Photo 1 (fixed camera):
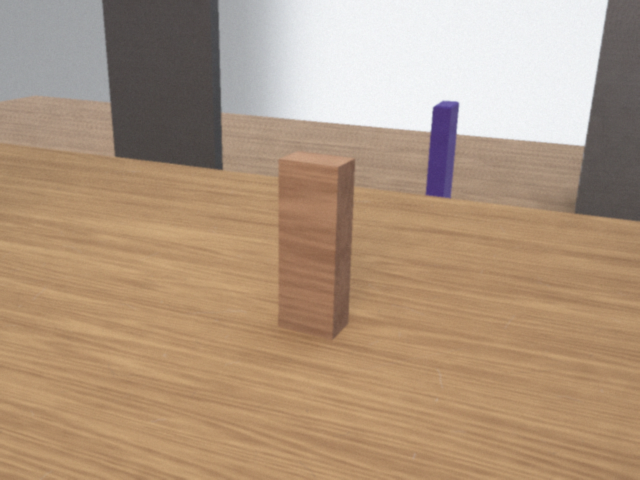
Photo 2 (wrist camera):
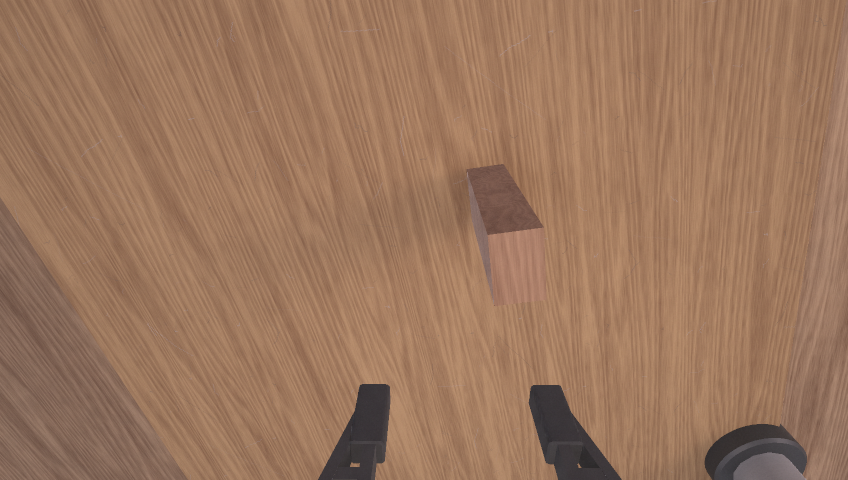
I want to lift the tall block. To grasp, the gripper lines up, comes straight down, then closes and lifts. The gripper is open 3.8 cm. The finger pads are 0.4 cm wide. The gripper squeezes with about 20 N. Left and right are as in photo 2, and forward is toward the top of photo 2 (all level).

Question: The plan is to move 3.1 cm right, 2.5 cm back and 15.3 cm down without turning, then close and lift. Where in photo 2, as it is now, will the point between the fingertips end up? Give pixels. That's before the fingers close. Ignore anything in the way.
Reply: (490, 241)

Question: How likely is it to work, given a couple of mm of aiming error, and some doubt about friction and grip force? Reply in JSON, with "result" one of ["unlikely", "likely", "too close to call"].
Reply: {"result": "unlikely"}

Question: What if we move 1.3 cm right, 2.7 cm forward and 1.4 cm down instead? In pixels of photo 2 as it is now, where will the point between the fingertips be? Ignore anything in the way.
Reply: (507, 282)
